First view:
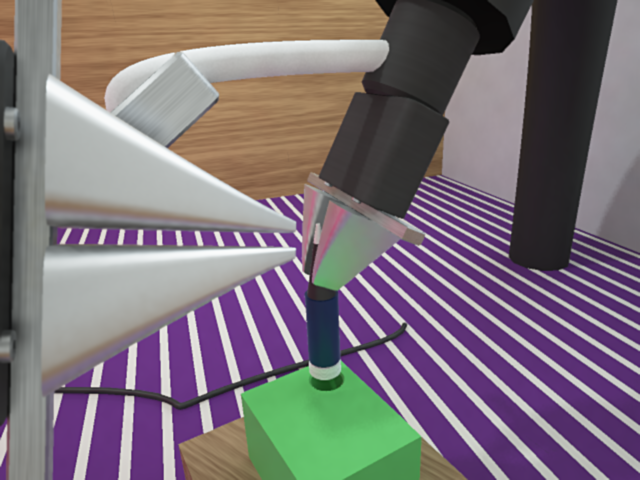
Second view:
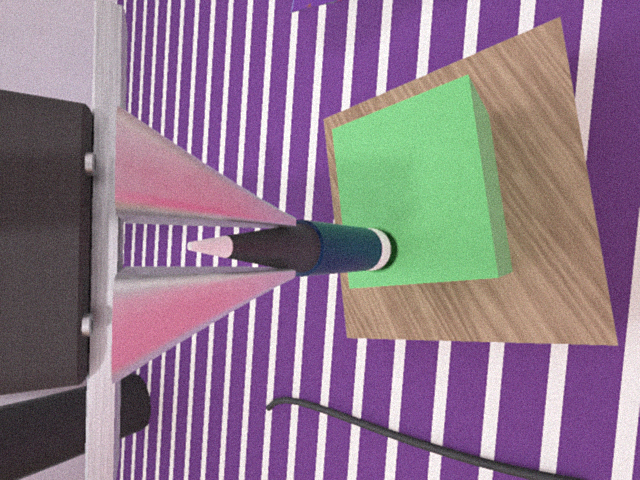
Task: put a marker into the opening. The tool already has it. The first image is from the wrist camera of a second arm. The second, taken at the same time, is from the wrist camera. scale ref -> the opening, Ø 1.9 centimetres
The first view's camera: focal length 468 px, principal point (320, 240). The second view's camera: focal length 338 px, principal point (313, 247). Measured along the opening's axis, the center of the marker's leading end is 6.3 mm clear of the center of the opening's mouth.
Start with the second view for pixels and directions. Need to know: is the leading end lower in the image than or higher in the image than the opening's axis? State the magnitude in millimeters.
0.3 mm higher

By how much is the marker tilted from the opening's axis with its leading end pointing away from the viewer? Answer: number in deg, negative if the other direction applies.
0.0

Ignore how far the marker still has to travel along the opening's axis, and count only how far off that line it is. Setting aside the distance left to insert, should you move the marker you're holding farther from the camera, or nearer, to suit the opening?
Farther

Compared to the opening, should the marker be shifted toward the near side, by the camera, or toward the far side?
Toward the far side, 0.8 mm.
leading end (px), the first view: (325, 371)
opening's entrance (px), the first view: (326, 379)
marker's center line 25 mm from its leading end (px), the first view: (323, 334)
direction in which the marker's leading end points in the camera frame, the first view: [0.04, 0.93, 0.37]
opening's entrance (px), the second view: (376, 250)
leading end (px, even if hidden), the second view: (372, 249)
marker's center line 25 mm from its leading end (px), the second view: (342, 248)
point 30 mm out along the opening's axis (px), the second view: (342, 249)
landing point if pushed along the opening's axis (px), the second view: (378, 249)
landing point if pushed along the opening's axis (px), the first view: (325, 379)

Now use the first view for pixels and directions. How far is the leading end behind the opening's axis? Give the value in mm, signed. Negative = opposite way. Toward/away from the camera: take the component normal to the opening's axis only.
-0.5
